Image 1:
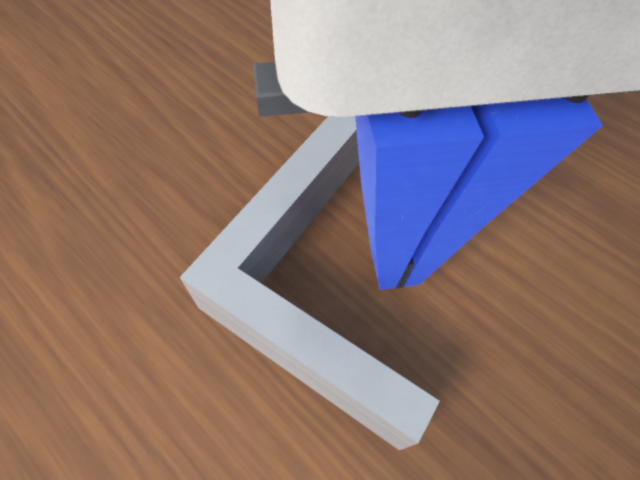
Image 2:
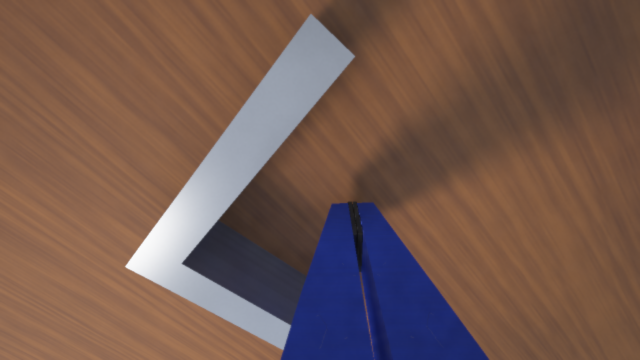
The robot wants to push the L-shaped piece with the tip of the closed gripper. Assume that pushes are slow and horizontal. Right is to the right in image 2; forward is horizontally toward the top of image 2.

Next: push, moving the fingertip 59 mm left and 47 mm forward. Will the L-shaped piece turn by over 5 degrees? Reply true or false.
true

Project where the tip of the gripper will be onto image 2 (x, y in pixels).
(181, 99)
